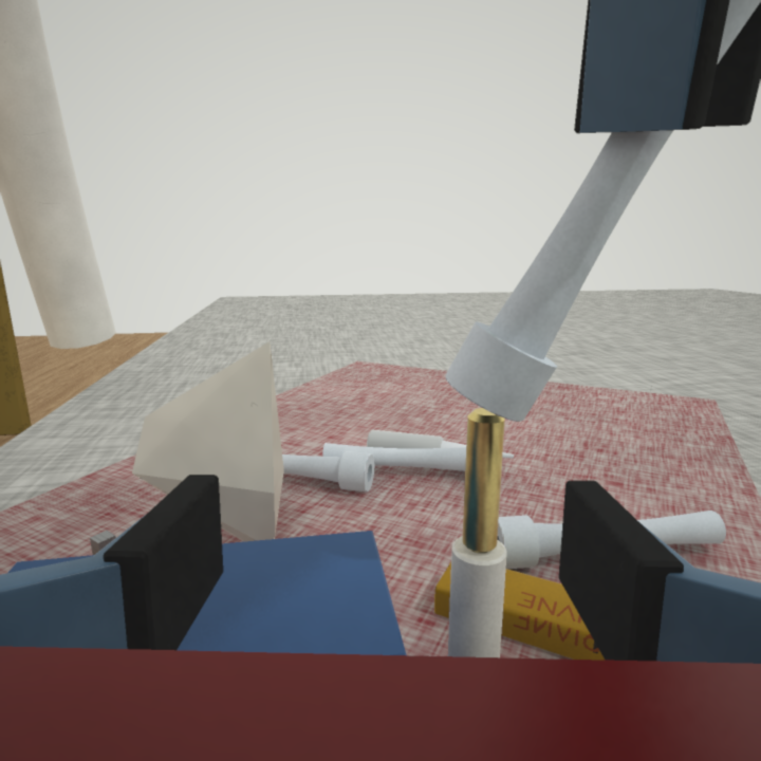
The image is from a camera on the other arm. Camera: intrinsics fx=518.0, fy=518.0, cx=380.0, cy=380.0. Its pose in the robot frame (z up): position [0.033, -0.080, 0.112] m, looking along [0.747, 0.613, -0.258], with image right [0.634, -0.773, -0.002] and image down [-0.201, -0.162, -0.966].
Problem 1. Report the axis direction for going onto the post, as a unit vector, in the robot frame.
[0.00, 0.00, -1.00]
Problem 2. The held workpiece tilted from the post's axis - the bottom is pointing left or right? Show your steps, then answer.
Bottom at [483, 397]
50 mm back along its center line: [628, 153]
If it were straight, that would be at [497, 122]
The difference has a component of 135.4 px right
At about 6.05 px/mm, that's 135.4 / 6.05 = 22.4 mm
Its top leans asin(22.4 / 50) = 27° that way, so its bottom points left
So: Left
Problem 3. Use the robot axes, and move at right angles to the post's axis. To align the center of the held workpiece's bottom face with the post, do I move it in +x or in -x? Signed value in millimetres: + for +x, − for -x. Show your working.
Move right ≈ 0.7 mm, along [0.46, -0.89, 0.00]
Move away from the camera ≈ 4.4 mm, along [0.89, 0.46, 0.00]
x: 0.7 × 0.46 + 4.4 × 0.89 = 4.2 mm
So: 4.2
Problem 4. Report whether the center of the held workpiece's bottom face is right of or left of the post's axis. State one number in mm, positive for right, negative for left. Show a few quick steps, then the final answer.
Bottom at [483, 397], post at [486, 411]
Gap along the axis ≈ 4.4 mm
Pushed straight on, it lands at [482, 418]
Its miss has a component of 3.4 px left
Scale that way ≈ 4.97 px/mm
Offset = 3.4 / 4.97 = 0.7 mm
So: -0.7
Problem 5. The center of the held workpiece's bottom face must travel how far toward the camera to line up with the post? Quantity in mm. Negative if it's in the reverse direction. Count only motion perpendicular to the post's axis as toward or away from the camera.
-4.4
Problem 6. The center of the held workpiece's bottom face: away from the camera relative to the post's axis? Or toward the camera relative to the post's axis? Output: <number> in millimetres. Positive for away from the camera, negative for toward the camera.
-4.4
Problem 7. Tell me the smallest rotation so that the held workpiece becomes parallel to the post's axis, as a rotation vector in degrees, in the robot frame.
[-22, -15, 0]
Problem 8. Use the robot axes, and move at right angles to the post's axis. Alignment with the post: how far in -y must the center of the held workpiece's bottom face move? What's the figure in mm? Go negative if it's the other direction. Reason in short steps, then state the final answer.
Move right ≈ 0.7 mm, along [0.46, -0.89, 0.00]
Move away from the camera ≈ 4.4 mm, along [0.89, 0.46, 0.00]
y: 0.7 × -0.89 + 4.4 × 0.46 = 1.4 mm
So: -1.4
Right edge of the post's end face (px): [499, 412]
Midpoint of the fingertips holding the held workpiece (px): [664, 128]
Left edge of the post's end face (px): [474, 410]
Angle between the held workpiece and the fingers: 30°
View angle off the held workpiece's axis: 78°
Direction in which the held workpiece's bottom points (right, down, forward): [-0.45, 0.85, 0.28]
